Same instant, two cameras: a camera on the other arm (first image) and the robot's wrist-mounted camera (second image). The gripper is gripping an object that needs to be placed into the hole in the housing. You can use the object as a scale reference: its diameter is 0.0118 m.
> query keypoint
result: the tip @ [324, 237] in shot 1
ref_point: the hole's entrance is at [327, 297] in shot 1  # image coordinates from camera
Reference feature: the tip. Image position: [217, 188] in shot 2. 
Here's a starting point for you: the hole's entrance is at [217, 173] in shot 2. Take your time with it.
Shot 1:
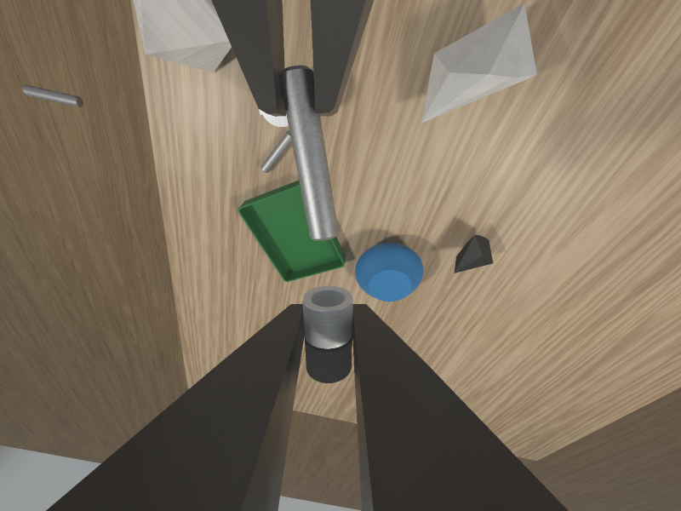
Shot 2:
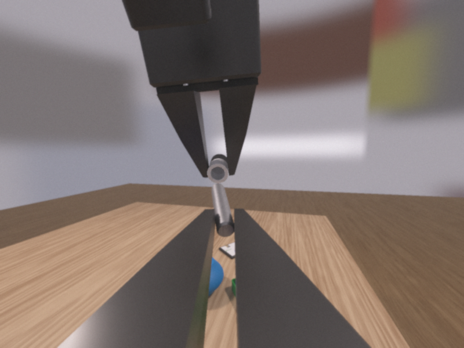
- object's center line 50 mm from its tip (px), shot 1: [300, 100]
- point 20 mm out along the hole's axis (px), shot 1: [327, 253]
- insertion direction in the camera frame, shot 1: [0.00, 0.93, 0.36]
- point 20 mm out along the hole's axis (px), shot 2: [216, 181]
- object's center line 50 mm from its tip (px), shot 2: [224, 221]
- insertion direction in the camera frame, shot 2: [-0.01, -0.36, 0.93]
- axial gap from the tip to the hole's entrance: 25.0 mm
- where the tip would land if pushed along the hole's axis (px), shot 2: [219, 178]
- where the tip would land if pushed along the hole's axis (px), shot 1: [325, 291]
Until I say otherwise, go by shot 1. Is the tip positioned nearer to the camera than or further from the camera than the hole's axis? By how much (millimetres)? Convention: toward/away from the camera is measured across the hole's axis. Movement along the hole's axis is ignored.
further, 5.0 mm
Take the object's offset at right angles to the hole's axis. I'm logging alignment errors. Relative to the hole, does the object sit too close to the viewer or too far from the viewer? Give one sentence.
It sits too far from the viewer.
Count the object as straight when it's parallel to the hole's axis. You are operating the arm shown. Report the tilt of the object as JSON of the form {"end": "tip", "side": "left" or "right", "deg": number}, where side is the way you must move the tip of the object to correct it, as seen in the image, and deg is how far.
{"end": "tip", "side": "left", "deg": 8}
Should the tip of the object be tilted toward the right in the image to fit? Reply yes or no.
no
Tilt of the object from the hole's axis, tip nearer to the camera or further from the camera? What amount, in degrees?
nearer, 2°
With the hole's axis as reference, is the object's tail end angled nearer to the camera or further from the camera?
further
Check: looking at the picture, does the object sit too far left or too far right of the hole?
Too far left
